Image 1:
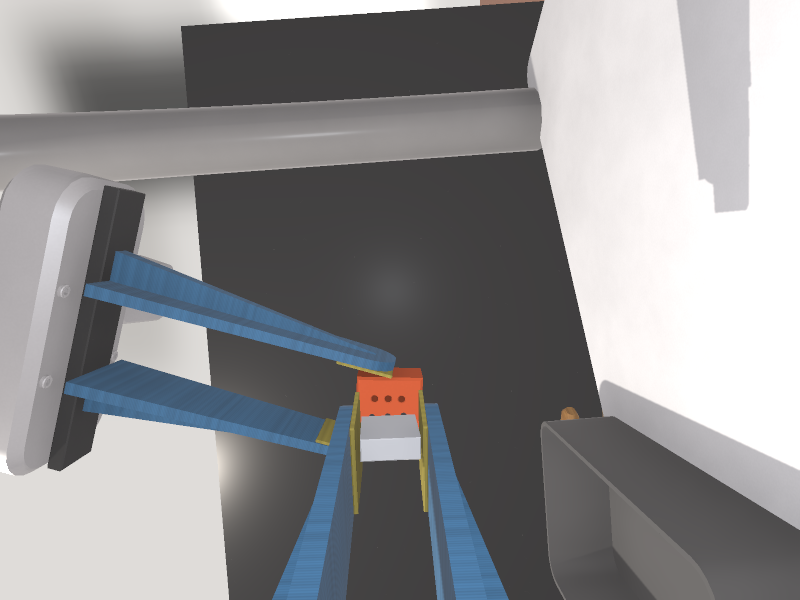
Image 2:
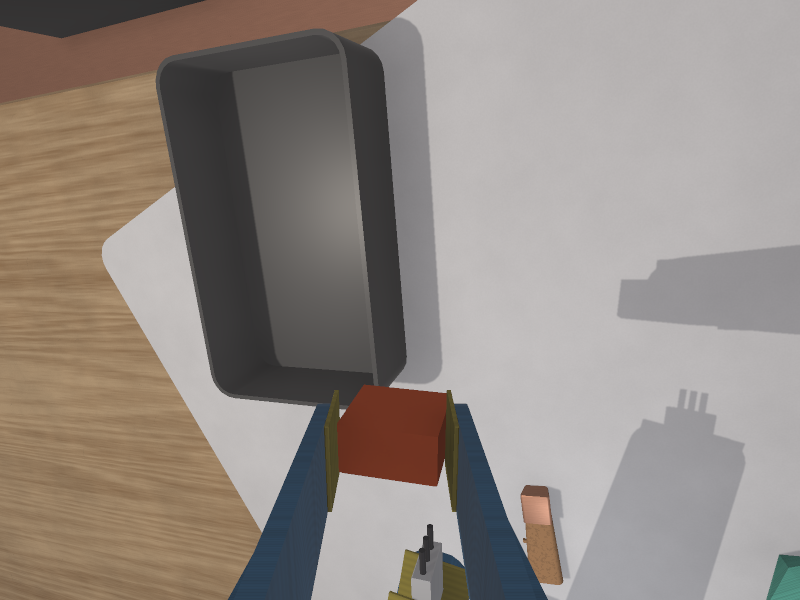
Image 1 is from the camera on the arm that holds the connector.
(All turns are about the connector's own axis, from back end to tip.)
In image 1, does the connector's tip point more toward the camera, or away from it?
Away
